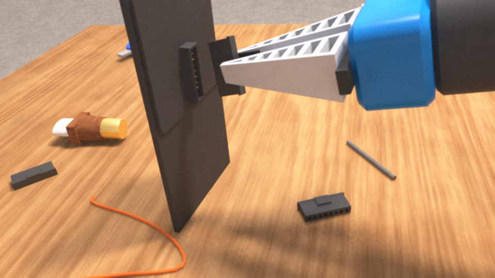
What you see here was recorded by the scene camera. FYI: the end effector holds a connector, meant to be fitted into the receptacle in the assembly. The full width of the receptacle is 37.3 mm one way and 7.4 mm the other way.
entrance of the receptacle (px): (197, 74)
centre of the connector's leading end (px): (216, 69)
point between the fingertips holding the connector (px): (230, 66)
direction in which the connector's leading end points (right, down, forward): [-0.87, 0.08, 0.49]
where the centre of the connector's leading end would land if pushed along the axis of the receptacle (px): (196, 67)
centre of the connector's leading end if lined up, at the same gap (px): (216, 75)

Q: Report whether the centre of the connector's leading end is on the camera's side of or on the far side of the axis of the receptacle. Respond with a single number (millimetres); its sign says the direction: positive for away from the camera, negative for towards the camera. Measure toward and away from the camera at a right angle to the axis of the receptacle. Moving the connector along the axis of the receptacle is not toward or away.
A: -1.8

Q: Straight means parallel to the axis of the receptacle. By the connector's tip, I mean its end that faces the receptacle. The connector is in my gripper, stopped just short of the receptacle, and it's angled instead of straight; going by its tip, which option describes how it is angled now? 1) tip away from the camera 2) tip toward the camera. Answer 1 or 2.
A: 1

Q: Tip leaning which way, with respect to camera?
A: Away from the camera.

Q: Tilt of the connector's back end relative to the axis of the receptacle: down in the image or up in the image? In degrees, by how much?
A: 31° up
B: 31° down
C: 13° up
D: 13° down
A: C

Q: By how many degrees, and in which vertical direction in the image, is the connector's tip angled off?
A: 13° down

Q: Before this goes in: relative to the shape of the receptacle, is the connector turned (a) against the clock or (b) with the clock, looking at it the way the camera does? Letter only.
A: b

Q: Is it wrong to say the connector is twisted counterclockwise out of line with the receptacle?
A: Yes

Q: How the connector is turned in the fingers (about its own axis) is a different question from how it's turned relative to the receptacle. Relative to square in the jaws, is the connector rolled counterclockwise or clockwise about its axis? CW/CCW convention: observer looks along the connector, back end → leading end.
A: clockwise
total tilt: 15°
